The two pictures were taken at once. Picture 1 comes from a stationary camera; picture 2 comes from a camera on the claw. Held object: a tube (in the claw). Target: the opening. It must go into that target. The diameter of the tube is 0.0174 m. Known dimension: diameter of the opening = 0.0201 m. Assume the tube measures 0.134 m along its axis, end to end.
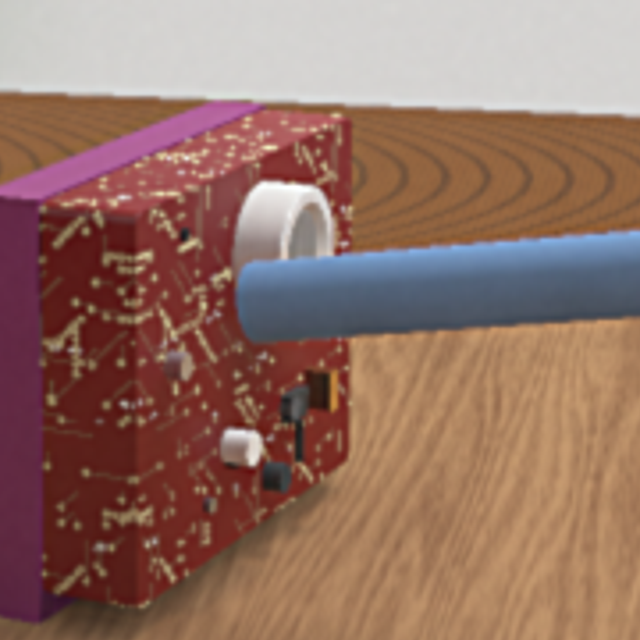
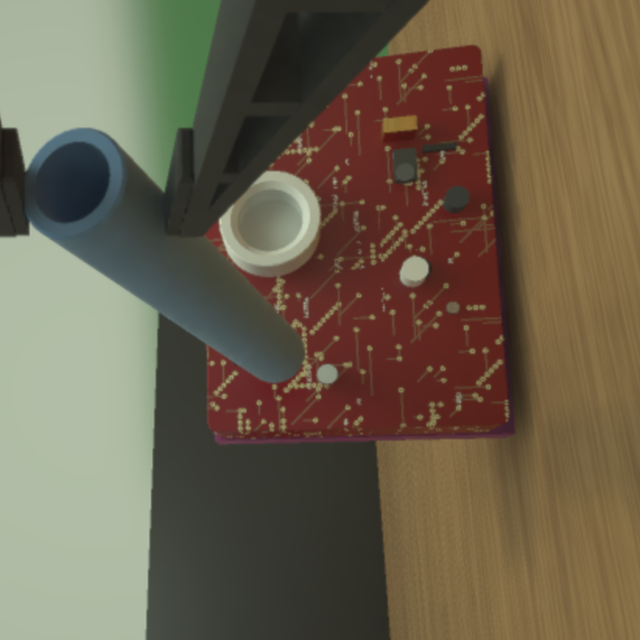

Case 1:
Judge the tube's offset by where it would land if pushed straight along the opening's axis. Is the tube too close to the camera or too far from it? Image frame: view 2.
Too close
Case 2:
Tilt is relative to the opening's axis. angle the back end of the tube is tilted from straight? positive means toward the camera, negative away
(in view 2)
-2°
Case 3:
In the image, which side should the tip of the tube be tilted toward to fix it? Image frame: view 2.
Left
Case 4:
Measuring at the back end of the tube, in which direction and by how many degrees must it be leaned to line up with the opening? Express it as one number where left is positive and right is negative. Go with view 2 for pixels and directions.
-10°
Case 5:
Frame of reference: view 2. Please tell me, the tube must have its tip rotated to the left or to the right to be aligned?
To the left.
